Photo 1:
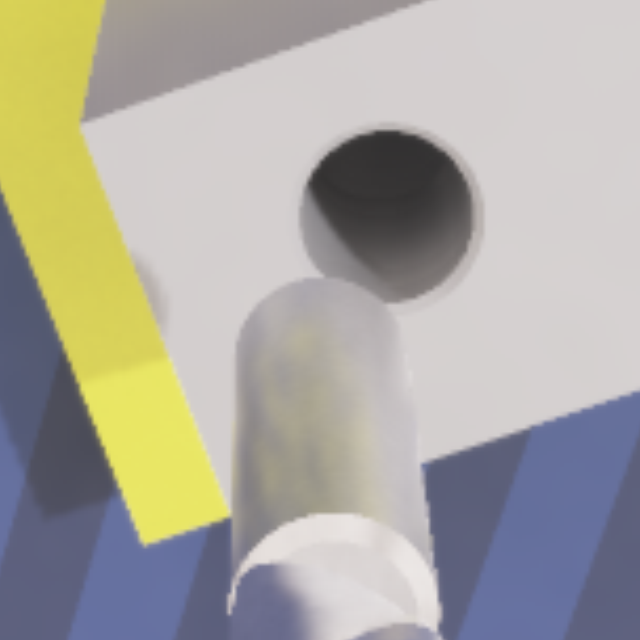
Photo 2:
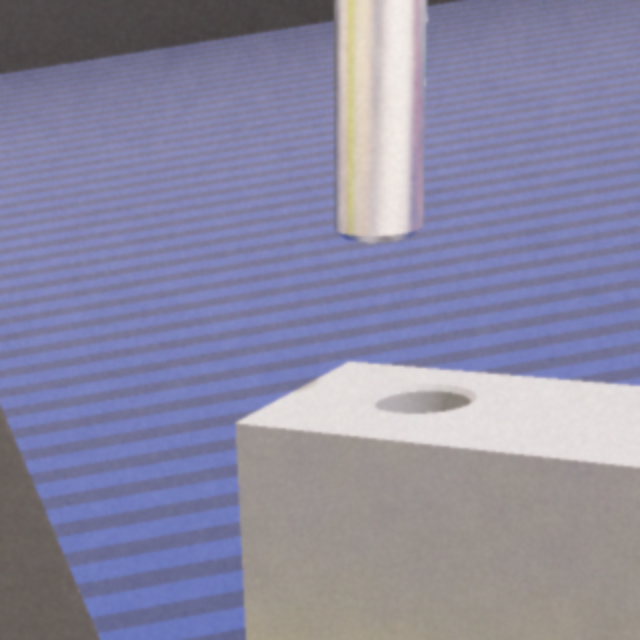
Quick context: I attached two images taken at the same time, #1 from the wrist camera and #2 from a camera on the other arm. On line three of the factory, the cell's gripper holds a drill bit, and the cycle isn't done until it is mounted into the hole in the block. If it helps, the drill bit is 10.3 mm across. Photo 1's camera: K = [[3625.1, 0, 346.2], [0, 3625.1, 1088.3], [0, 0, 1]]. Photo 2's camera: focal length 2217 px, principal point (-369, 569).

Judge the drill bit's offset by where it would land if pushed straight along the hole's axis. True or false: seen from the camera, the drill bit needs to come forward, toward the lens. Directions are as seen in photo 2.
True

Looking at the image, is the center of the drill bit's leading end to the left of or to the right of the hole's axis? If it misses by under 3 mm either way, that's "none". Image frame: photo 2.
Left

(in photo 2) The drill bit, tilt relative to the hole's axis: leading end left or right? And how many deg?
Left, 2°
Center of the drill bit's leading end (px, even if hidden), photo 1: (320, 358)
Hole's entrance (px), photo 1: (386, 220)
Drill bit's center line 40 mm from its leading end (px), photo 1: (332, 586)
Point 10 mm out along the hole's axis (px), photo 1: (390, 267)
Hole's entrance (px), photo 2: (422, 398)
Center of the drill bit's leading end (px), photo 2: (378, 235)
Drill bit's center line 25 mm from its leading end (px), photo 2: (380, 26)
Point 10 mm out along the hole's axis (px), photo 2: (421, 320)
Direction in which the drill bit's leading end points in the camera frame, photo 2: [0.10, 0.94, 0.32]
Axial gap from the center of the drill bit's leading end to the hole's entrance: 20.5 mm
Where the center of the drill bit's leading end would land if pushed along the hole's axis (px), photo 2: (382, 396)
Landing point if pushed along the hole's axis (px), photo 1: (319, 257)

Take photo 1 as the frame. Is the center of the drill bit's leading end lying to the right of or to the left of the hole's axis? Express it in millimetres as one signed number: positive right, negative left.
-4.5

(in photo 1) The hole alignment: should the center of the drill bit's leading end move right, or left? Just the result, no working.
Right

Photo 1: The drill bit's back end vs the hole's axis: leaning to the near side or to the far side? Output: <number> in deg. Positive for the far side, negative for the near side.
-2
